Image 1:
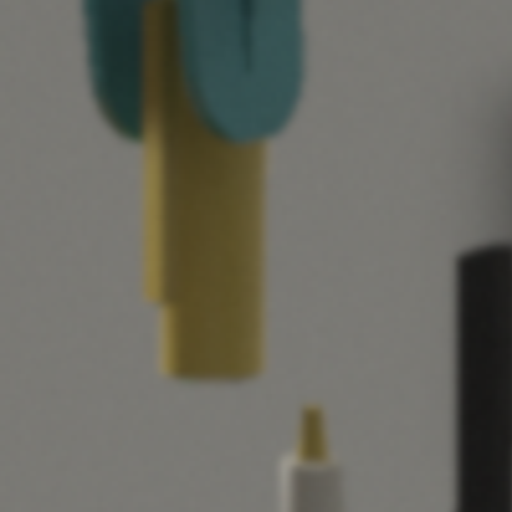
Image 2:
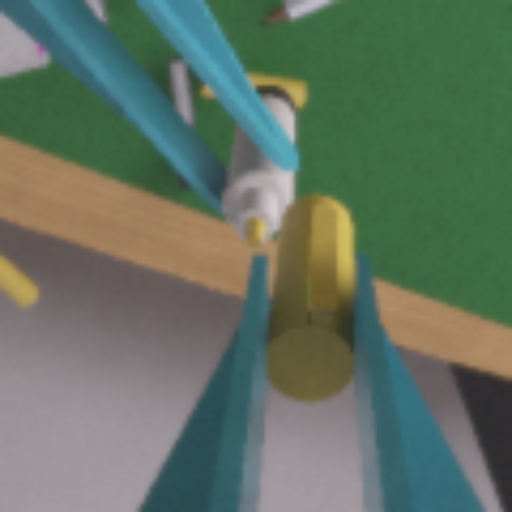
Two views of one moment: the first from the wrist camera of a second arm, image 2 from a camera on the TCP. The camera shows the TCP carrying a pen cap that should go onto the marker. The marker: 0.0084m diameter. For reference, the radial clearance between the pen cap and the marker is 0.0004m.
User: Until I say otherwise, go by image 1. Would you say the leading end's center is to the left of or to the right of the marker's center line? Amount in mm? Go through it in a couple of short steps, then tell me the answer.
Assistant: Leading end at (213, 371), marker at (312, 406)
Gap along the axis ≈ 3.8 mm
Pushed straight on, it lands at (213, 400)
Its miss has a component of 99.0 px left
Scale that way ≈ 8.0 px/mm
Offset = 99.0 / 8.0 = 12.4 mm
=> Left, 12.4 mm
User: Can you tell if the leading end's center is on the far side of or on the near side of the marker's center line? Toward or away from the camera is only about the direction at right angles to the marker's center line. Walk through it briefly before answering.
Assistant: Image 1: leading end at (213, 371), marker at (312, 406)
Image 2: leading end at (315, 226), marker at (253, 242)
Let g be the gap along the axis, d the offset away from image 1's camera, and s the offset to the right in image 1
s ≈ -12.4 mm
In image 1 it looks 4.4 mm out along the axis: 0.97 g + 0.23 d + 0.01 s = 4.4
In image 2 it looks 11.1 mm across the axis (right is positive): 0.73 d - 0.69 s = 11.1
Solving: g = 3.8 mm, d = 3.5 mm
=> Far side
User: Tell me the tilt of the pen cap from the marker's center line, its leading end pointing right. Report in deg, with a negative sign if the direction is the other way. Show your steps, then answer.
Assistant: Leading end at (213, 371)
20 mm back along its center line: (213, 212)
If it were straight, that would be at (210, 212)
The difference has a component of 2.4 px right
At about 8.15 px/mm, that's 2.4 / 8.15 = 0.3 mm
Its back end leans asin(0.3 / 20) = 1° that way, so its leading end points left
=> -1
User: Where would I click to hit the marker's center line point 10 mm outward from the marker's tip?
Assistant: (312, 326)
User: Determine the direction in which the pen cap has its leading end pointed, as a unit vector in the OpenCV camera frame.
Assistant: [-0.02, 0.95, 0.30]
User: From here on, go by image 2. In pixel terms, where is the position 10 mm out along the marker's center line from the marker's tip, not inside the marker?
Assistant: (250, 266)
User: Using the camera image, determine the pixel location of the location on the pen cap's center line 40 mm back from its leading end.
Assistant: (310, 339)
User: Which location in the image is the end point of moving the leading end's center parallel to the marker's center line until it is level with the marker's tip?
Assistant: (315, 218)
